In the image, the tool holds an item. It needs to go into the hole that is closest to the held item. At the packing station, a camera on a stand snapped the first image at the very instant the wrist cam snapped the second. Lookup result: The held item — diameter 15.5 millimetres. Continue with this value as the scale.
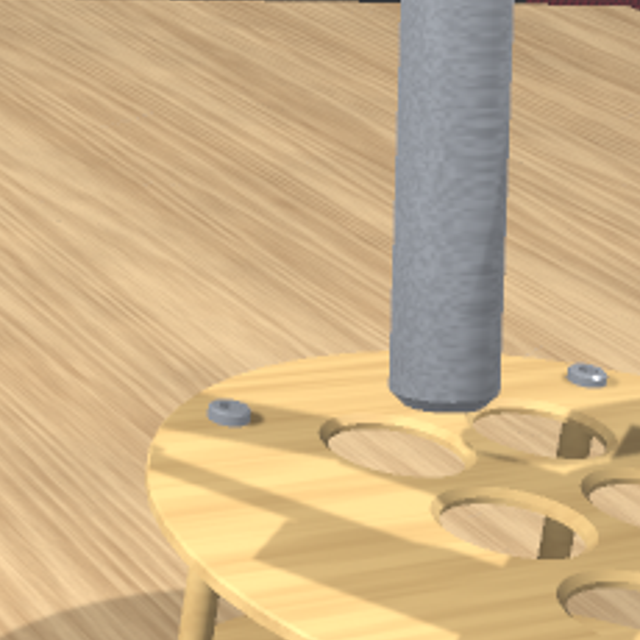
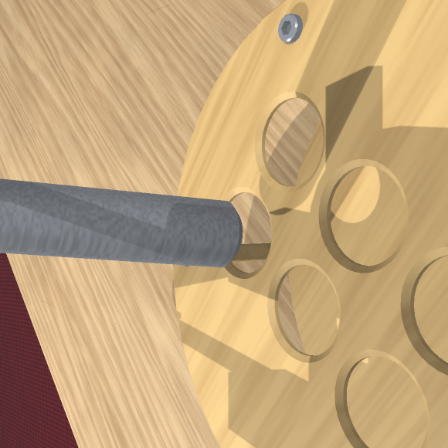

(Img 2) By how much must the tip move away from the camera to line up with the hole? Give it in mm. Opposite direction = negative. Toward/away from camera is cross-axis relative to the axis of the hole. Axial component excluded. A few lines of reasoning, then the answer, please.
Img 2: tip at (230, 234), hole at (241, 232)
Img 1: tip at (443, 403), hole at (397, 444)
Let g be the gap along the axis, d the offset away from img 2's camera, and s the offset downward in img 2
s ≈ 0.4 mm
In img 2 it looks 2.6 mm out along the axis: 0.78 g + 0.62 d = 2.6
In img 1 it looks 5.3 mm across the axis (right is positive): -0.99 d - 0.16 s = 5.3
Solving: g = 7.6 mm, d = -5.4 mm
So: +5.4
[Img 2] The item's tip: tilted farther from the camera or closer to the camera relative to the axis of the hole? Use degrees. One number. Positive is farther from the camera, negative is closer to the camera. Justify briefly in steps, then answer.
If it were straight, the item would be seen about 53° from end-on
It's seen about 61° from end-on
Its rear end leans 61 - 53 = 8° farther from the camera, so its tip points closer to the camera
So: -8
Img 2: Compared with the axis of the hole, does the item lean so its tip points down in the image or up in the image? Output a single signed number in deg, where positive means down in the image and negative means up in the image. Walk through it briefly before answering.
Tip at (230, 234)
50 mm back along its center line: (18, 217)
If it were straight, that would be at (28, 239)
The difference has a component of 22.8 px up in the image
At about 4.87 px/mm, that's 22.8 / 4.87 = 4.7 mm
Its rear end leans asin(4.7 / 50) = 5° that way, so its tip points down in the image
So: +5
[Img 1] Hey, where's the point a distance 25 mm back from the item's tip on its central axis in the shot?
(449, 226)
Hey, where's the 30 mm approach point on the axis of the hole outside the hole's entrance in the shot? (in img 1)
(431, 242)
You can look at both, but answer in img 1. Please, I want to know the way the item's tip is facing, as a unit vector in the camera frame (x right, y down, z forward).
[-0.02, 0.99, 0.10]
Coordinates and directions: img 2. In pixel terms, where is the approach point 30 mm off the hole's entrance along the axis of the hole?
(134, 235)
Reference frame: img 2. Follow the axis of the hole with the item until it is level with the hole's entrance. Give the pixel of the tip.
(256, 234)
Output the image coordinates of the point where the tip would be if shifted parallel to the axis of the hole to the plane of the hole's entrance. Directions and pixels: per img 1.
(435, 454)
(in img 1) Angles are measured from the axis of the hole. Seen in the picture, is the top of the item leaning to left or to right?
left
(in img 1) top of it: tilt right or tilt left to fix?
right
